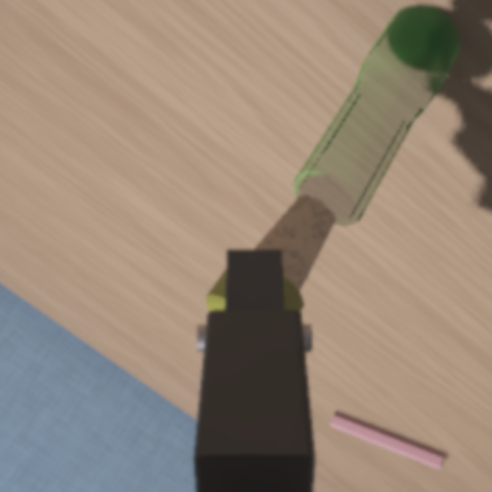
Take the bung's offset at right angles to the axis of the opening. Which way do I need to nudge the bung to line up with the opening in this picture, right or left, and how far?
Right, 0.9 mm
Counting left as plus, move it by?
-0.9 mm
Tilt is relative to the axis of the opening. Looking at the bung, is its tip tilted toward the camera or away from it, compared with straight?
toward
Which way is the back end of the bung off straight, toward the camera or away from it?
Away from the camera, by 8°.
